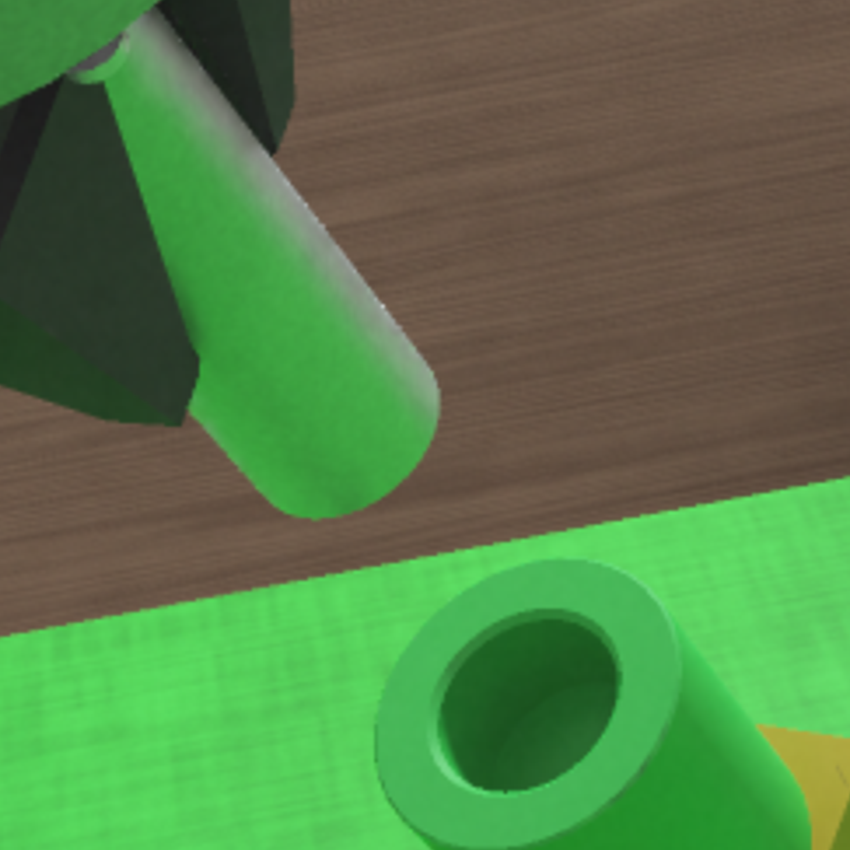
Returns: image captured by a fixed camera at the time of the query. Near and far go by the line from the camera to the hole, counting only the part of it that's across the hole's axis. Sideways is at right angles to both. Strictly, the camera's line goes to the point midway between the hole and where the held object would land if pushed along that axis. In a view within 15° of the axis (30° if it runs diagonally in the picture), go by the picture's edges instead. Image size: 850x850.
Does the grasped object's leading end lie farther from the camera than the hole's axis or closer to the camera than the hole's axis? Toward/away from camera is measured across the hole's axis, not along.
Farther
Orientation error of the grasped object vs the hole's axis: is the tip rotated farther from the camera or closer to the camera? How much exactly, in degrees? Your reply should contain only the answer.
Farther, 1°
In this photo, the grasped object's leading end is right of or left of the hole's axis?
Right
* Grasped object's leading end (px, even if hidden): (354, 441)
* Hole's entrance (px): (523, 701)
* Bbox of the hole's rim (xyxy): [434, 615, 614, 789]
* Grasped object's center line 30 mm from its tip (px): (188, 237)
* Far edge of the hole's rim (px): (474, 643)
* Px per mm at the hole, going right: 10.3
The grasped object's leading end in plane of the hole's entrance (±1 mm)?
No
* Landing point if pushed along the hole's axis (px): (547, 671)
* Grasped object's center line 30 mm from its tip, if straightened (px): (183, 236)
